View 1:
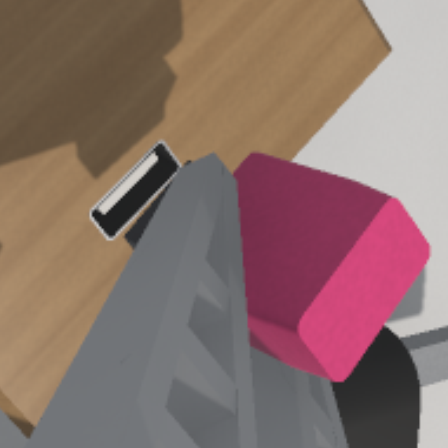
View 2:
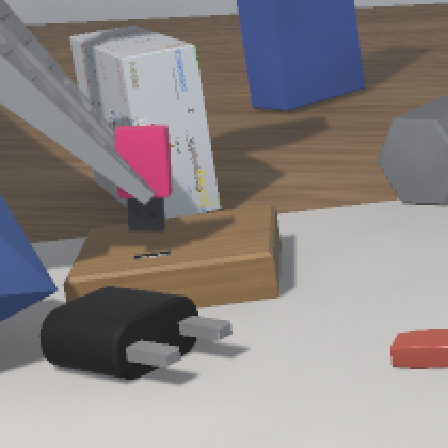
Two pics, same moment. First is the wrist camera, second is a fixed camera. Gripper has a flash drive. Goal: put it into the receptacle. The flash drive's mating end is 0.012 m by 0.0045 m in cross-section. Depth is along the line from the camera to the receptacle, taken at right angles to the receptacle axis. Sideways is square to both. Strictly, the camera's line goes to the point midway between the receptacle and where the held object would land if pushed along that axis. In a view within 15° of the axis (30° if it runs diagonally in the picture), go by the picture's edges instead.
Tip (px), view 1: [165, 209]
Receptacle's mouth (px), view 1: [135, 190]
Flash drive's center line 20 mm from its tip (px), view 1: [270, 250]
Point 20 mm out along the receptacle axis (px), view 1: [223, 246]
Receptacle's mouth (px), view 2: [152, 255]
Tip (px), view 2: [147, 230]
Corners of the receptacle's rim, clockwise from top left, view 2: [134, 255], [170, 250], [169, 254], [133, 259]
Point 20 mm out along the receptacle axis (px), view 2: [142, 198]
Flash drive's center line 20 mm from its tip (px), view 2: [144, 171]
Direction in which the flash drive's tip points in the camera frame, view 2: [0.02, 0.98, 0.22]
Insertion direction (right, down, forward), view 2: [0.13, 0.96, 0.26]
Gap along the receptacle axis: 8.6 mm
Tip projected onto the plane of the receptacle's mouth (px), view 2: [151, 254]
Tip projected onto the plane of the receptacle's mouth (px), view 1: [130, 186]
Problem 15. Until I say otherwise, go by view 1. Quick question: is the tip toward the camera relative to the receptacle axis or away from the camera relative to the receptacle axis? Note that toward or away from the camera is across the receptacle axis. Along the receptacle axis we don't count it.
Toward
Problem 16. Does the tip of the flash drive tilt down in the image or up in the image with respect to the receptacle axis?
Down
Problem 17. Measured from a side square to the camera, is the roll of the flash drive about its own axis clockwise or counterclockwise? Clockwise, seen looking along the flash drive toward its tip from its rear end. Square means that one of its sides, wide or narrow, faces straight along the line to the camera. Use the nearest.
Clockwise
